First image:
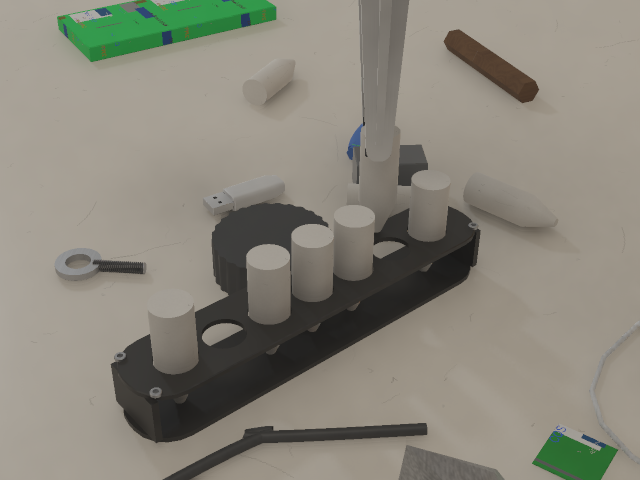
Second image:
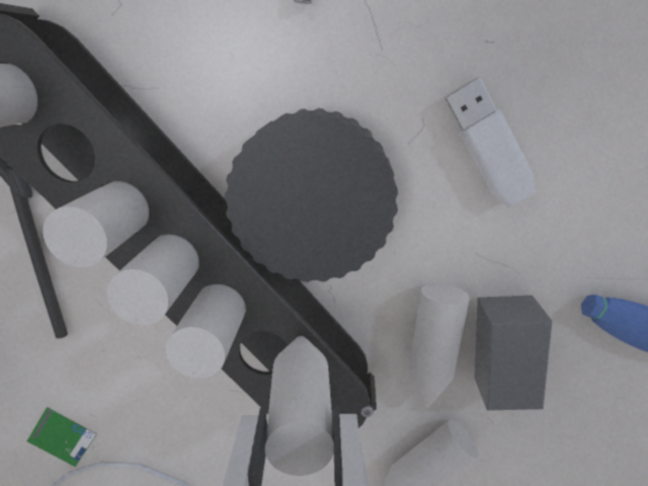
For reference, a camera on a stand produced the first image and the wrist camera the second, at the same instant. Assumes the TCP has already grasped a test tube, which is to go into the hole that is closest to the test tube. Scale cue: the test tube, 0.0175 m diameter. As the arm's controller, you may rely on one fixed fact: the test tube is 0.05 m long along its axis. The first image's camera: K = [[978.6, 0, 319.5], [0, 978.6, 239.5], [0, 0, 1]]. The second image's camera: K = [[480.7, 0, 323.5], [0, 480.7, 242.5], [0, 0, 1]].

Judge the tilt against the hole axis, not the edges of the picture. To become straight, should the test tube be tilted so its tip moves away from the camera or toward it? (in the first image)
It should be tilted so its tip moves away from the camera.
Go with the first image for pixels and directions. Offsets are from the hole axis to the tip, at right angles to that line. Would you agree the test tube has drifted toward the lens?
No
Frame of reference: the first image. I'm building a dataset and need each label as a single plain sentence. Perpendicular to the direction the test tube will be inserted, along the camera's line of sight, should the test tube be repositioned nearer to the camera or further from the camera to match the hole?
It should be repositioned nearer to the camera.
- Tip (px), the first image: (376, 230)
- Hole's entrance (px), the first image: (390, 248)
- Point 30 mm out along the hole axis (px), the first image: (394, 192)
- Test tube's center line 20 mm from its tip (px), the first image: (378, 191)
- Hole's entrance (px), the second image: (264, 353)
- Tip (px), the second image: (300, 341)
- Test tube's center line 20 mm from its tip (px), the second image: (300, 376)
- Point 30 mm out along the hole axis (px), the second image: (247, 410)
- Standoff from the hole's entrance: 1.0 mm
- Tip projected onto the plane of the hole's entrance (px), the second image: (301, 340)
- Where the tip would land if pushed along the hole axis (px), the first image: (376, 231)
